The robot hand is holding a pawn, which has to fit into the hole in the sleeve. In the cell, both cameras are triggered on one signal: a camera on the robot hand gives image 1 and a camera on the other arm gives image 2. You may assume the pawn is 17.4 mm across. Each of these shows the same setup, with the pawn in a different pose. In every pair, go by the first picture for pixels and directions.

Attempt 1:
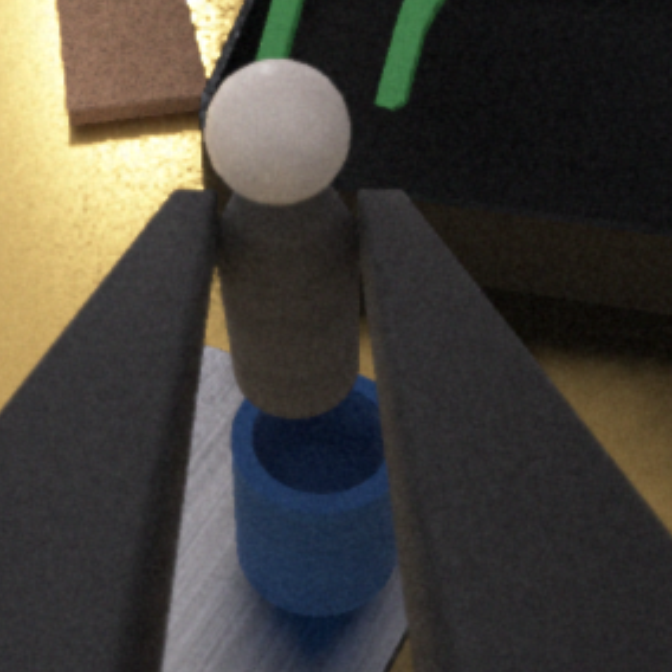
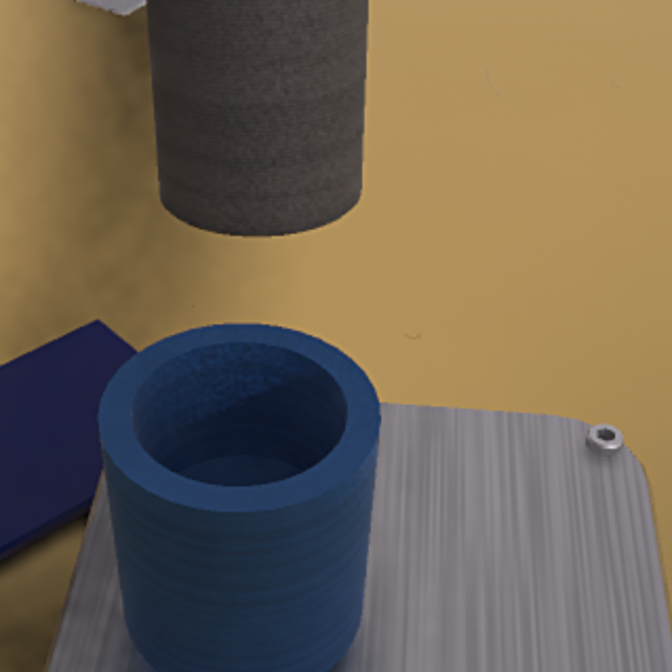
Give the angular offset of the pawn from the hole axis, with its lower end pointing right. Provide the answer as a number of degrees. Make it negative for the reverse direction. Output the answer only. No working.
2.6
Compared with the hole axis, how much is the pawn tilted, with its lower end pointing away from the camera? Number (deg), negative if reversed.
8.5
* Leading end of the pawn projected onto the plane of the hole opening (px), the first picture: (295, 454)

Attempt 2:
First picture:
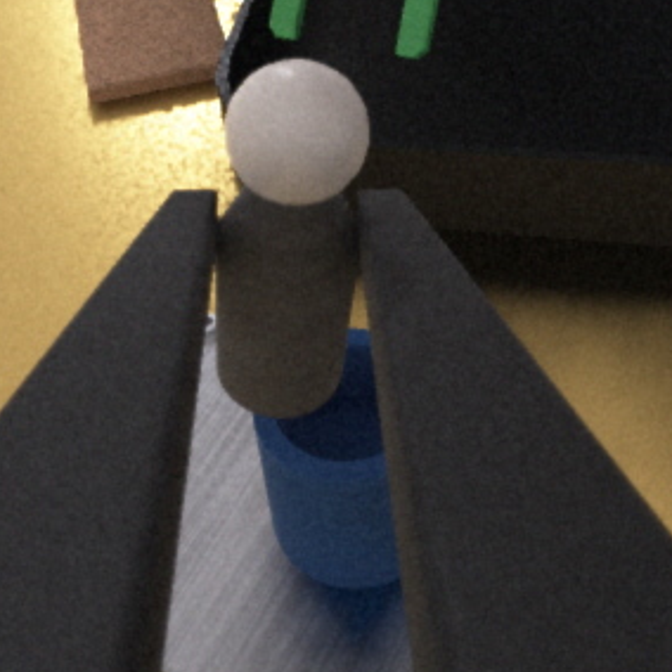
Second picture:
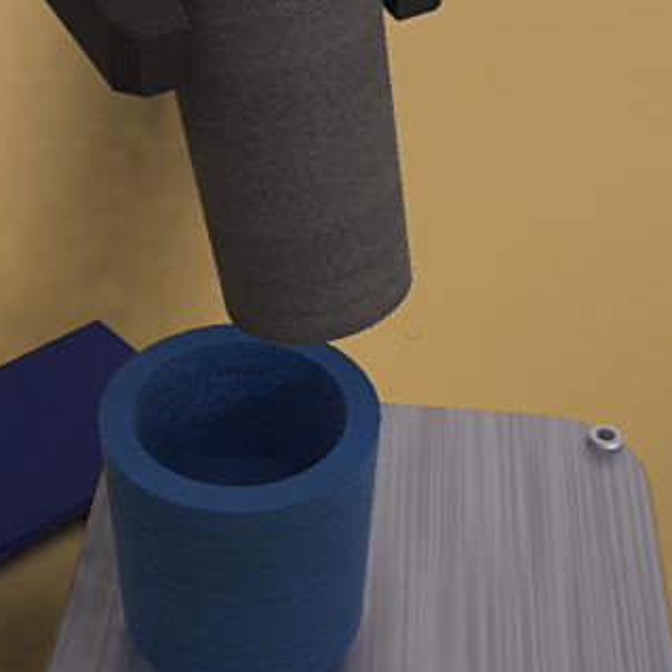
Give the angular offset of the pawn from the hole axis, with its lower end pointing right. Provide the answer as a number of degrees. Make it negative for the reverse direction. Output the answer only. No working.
-7.3
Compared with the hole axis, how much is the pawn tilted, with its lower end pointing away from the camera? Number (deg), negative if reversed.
8.0
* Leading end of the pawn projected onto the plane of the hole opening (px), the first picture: (286, 410)

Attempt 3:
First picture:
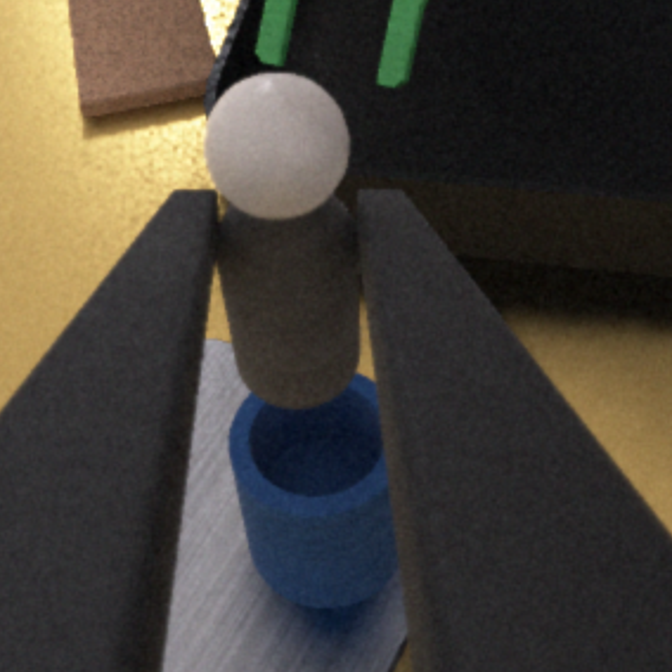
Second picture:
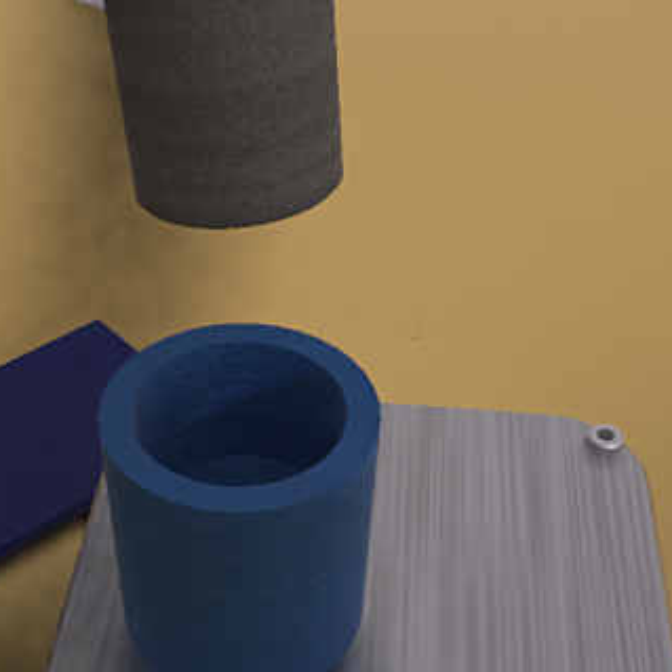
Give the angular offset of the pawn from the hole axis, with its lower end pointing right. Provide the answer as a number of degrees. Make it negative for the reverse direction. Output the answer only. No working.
-0.6
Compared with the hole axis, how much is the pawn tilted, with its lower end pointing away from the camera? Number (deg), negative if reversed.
9.9
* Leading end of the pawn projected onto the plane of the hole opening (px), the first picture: (309, 446)

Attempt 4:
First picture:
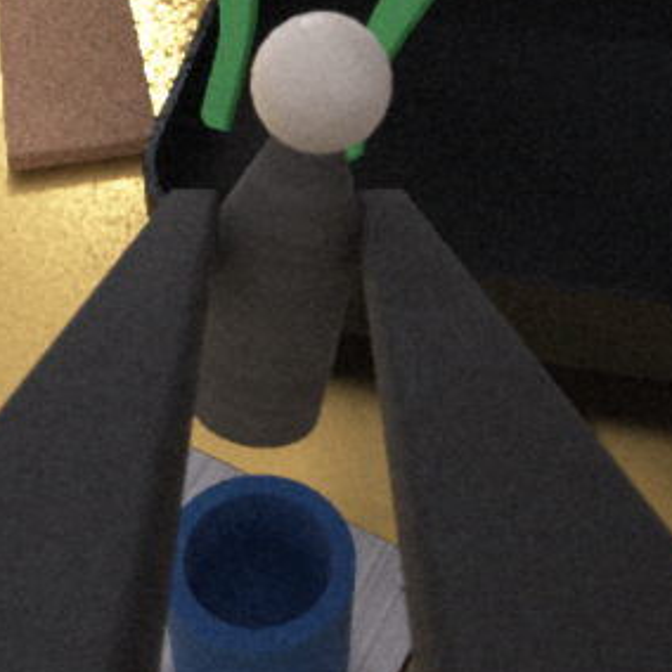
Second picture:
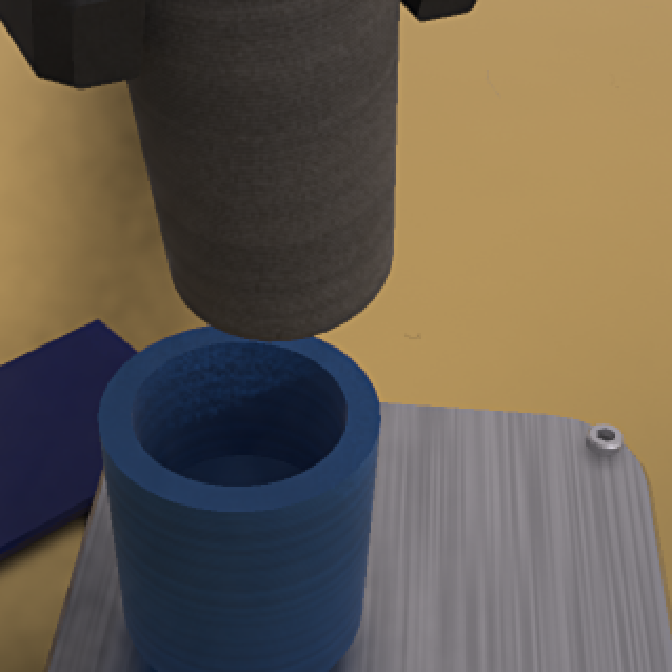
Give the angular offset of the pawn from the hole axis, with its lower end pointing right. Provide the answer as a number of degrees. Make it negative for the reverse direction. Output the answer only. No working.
-10.6
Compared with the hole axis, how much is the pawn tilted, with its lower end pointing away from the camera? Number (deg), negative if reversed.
-11.9
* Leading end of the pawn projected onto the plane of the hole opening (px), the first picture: (256, 503)

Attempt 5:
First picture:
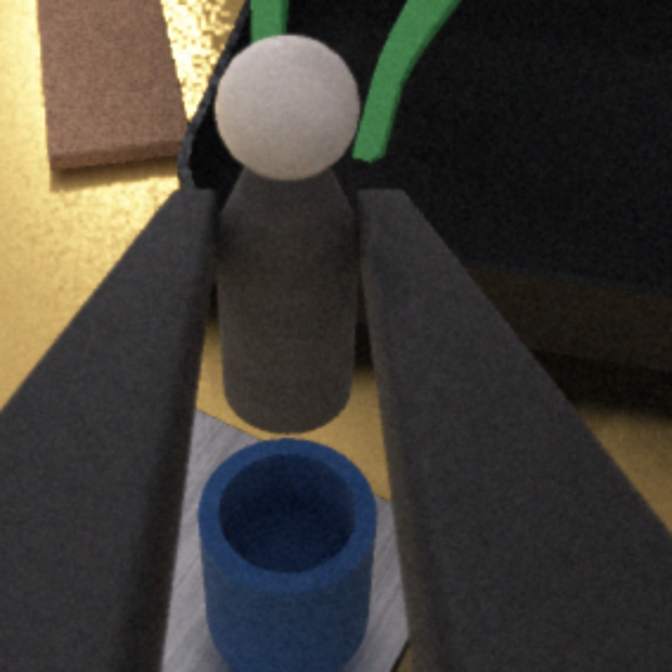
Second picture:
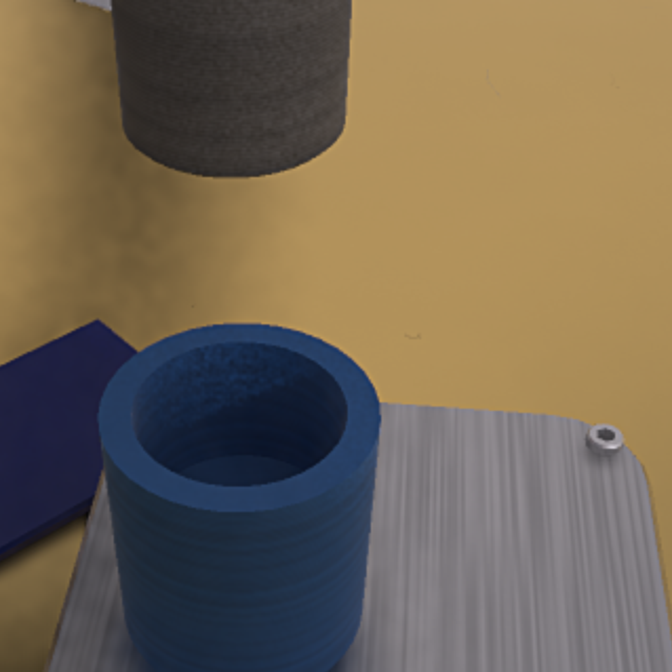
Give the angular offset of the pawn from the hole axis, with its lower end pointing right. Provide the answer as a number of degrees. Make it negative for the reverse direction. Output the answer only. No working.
0.0
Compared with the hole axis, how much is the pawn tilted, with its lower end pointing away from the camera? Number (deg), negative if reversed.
0.0
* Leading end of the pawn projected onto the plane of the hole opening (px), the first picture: (287, 511)

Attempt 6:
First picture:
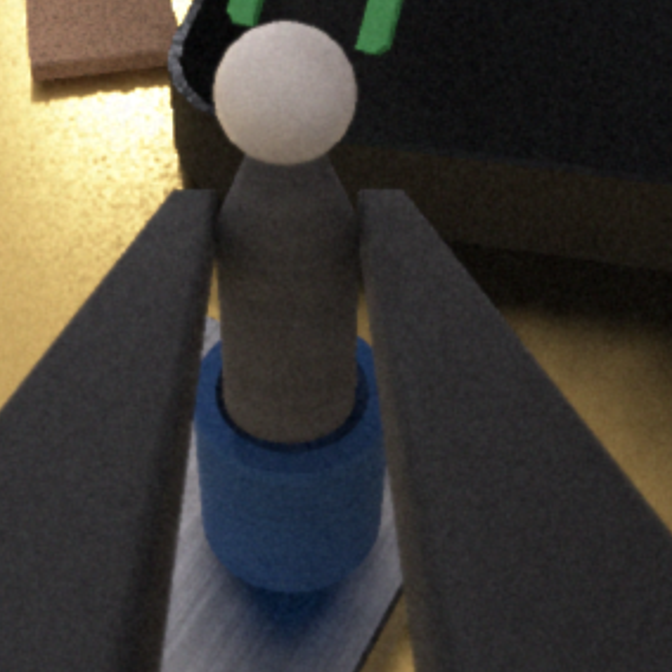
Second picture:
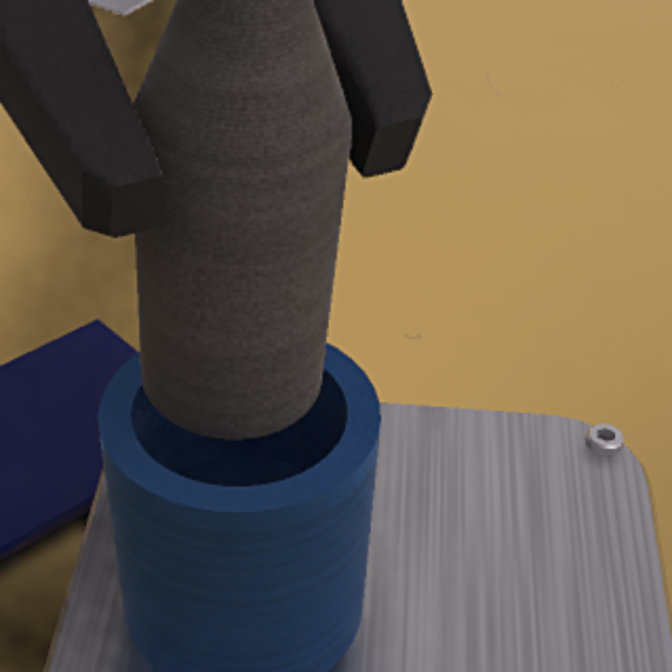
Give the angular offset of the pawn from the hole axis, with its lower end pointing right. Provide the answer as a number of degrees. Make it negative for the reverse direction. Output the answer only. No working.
0.7
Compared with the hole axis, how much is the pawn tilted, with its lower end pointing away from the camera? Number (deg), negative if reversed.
-5.5
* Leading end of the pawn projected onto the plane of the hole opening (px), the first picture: (289, 405)
